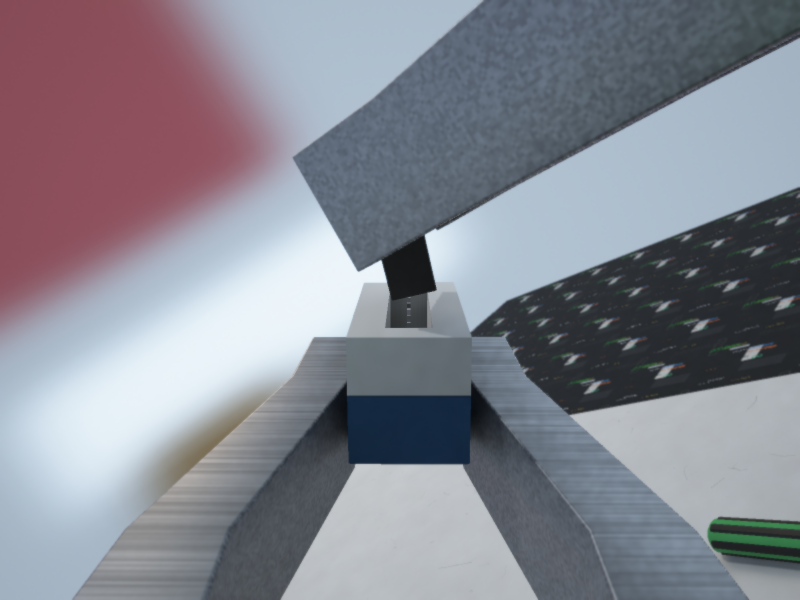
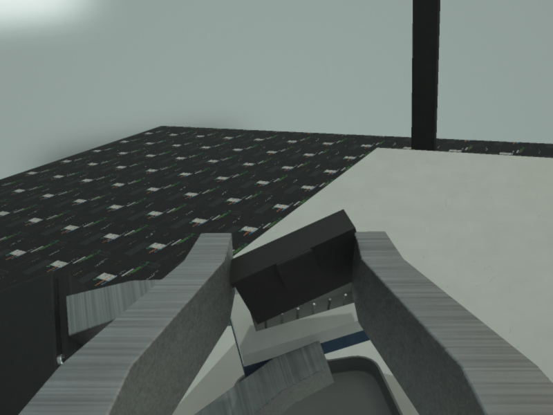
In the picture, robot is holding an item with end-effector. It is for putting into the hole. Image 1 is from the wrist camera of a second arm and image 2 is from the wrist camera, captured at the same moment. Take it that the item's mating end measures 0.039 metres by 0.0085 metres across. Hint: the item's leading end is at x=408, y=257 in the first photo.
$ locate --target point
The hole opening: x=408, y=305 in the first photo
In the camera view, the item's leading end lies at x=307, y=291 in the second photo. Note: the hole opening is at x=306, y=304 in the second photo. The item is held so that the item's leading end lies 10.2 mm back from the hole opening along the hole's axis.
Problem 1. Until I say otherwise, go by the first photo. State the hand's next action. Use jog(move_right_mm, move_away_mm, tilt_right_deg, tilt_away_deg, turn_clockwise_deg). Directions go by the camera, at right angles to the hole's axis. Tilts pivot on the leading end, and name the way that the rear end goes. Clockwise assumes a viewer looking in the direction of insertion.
jog(0.0, 0.0, 13, 14, 2)
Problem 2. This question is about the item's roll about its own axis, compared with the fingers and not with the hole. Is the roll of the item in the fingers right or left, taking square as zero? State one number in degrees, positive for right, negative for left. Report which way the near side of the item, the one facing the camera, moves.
+19
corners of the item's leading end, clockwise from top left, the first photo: x=386, y=230, x=421, y=222, x=437, y=291, x=391, y=301
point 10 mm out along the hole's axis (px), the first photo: x=408, y=258
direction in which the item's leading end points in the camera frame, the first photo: [0.23, 0.88, 0.42]
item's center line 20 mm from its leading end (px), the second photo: x=292, y=254
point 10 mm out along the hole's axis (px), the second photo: x=307, y=291
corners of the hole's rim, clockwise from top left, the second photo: x=249, y=308, x=353, y=278, x=363, y=300, x=256, y=331
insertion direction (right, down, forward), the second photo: [0.00, 0.60, 0.80]
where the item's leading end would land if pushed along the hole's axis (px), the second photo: x=306, y=304
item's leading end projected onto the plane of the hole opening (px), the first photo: x=408, y=305
